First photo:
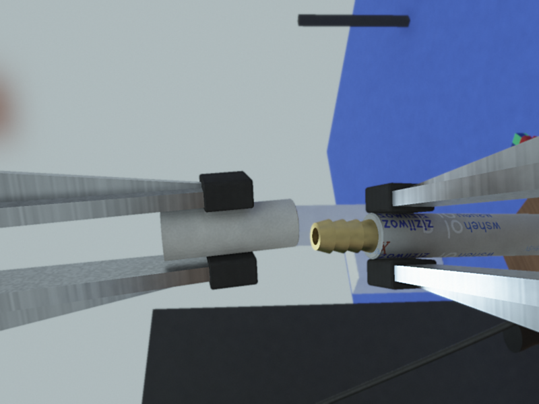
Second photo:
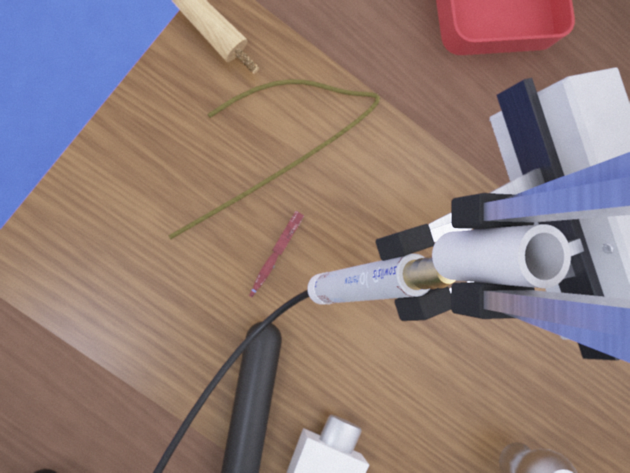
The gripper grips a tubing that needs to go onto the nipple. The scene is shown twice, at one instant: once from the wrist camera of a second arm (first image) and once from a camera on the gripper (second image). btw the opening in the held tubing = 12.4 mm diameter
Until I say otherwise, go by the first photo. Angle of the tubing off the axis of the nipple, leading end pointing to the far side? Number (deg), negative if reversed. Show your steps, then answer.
Leading end at x=292, y=222
30 mm back along its center line: x=204, y=231
If it were straight, that would be at x=204, y=222
The difference has a component of 1.3 px to the far side
At about 0.46 px/mm, that's 1.3 / 0.46 = 2.8 mm
Its rear end leans asin(2.8 / 30) = 5° that way, so its leading end points to the near side
Answer: -5
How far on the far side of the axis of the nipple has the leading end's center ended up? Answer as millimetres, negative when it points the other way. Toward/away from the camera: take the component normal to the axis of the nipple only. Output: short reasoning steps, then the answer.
The first photo: leading end at x=292, y=222, nipple at x=315, y=236
The second photo: leading end at x=453, y=255, nipple at x=447, y=270
Let g be the gap along the axis, d the offset away from the first photo's camera, and s the offset downward in the first photo
s ≈ -4.7 mm
In the first photo it looks 7.5 mm out along the axis: 0.93 g + 0.37 d + 0.01 s = 7.5
In the second photo it looks 2.7 mm out along the axis: 0.57 g - 0.81 d + 0.12 s = 2.7
Solving: g = 7.6 mm, d = 1.3 mm
Answer: 1.3
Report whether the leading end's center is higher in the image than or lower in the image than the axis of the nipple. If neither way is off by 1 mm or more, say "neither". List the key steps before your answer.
Leading end at x=292, y=222, nipple at x=315, y=236
Gap along the axis ≈ 7.6 mm
Pushed straight on, it lands at x=313, y=222
Its miss has a component of 13.8 px toward the top of the picture
Scale that way ≈ 2.92 px/mm
Offset = 13.8 / 2.92 = 4.7 mm
Answer: Higher
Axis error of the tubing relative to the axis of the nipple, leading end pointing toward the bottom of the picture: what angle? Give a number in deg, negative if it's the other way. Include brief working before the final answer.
Leading end at x=292, y=222
30 mm back along its center line: x=204, y=231
If it were straight, that would be at x=204, y=222
The difference has a component of 8.9 px toward the bottom of the picture
At about 3.09 px/mm, that's 8.9 / 3.09 = 2.9 mm
Its rear end leans asin(2.9 / 30) = 6° that way, so its leading end points toward the top of the picture
Answer: -6
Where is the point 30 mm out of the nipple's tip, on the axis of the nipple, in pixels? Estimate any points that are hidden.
x=228, y=237
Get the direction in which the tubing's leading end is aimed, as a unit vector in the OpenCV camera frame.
[0.98, -0.09, 0.20]
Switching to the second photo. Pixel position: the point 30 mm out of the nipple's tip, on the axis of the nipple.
x=506, y=261
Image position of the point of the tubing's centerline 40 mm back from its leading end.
x=535, y=256
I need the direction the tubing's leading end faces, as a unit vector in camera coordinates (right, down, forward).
[-0.30, 0.03, 0.95]
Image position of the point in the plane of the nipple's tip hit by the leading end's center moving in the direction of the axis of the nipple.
x=440, y=258
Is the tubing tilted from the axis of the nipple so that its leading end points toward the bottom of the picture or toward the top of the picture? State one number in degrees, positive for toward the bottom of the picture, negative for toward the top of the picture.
-6
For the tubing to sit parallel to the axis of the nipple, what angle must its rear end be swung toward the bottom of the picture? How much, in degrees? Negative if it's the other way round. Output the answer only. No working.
-6
